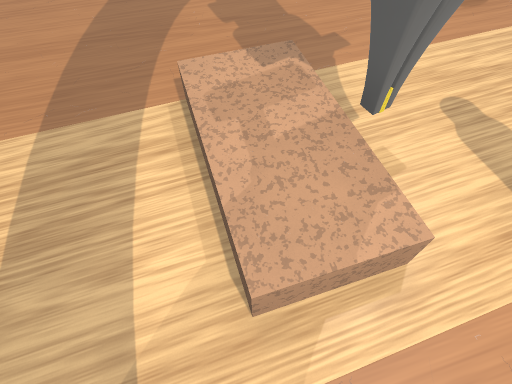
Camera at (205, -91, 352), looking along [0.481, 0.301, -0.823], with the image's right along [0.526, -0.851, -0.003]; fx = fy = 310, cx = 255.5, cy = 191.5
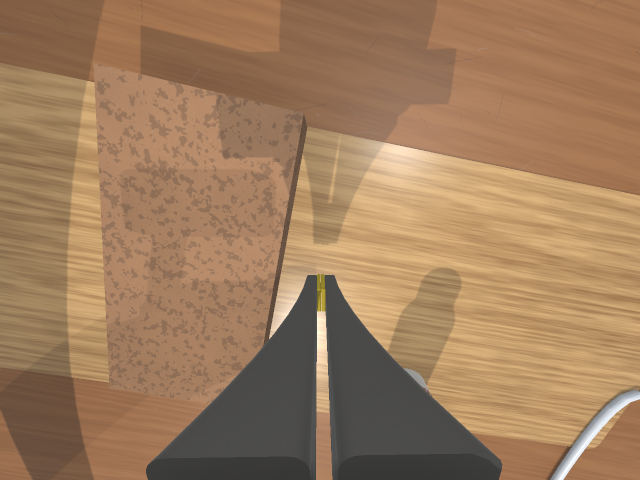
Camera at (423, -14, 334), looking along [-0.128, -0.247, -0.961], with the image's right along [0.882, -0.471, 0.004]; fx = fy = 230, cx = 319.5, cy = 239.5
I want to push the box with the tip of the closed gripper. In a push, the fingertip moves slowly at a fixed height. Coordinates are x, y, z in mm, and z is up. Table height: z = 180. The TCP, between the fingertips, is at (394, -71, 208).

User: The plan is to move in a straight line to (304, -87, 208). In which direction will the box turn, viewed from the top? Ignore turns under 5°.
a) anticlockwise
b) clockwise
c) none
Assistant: b

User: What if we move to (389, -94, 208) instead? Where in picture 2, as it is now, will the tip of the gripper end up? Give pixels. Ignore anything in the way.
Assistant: (331, 317)
